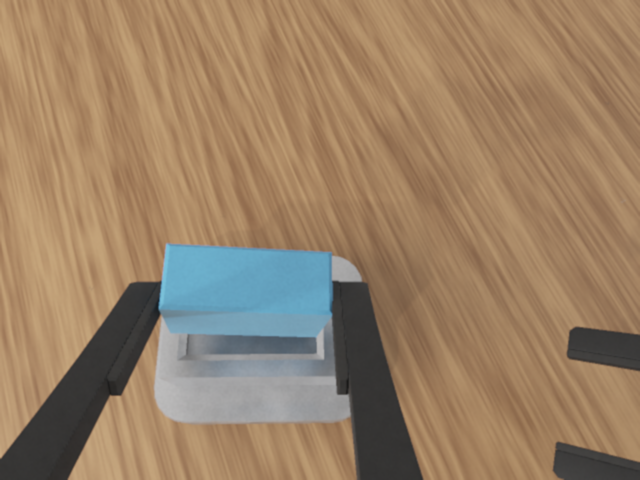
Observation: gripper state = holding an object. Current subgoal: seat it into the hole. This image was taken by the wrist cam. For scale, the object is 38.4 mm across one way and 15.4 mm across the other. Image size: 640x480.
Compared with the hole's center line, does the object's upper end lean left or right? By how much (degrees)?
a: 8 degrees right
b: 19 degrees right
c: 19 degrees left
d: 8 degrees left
a

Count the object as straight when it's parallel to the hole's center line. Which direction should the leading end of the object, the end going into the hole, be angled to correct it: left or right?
right

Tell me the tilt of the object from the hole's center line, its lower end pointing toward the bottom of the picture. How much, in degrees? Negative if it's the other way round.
1

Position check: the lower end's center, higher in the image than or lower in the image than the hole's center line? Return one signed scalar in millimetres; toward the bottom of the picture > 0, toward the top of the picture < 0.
-1.4

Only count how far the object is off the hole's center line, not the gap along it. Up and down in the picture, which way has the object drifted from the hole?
Up
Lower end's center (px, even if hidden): [246, 307]
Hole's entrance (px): [251, 326]
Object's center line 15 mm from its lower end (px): [248, 292]
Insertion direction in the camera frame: [-0.02, 0.37, 0.93]
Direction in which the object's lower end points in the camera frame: [-0.16, 0.38, 0.91]
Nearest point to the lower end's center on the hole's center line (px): [245, 313]
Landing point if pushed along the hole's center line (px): [252, 321]
